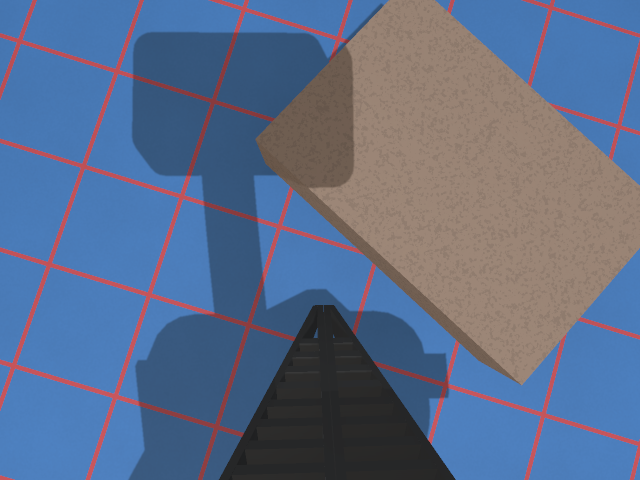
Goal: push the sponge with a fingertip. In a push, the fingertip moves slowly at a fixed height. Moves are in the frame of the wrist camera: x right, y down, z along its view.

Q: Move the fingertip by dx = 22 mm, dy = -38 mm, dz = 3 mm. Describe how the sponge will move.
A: It slides, and turns clockwise by about 15° (seen from above).

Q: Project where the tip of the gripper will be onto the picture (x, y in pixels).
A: (396, 184)

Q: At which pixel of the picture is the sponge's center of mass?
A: (447, 185)

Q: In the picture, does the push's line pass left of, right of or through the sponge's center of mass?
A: Left of it

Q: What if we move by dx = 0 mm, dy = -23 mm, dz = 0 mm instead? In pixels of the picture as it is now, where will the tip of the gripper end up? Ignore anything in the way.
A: (323, 233)
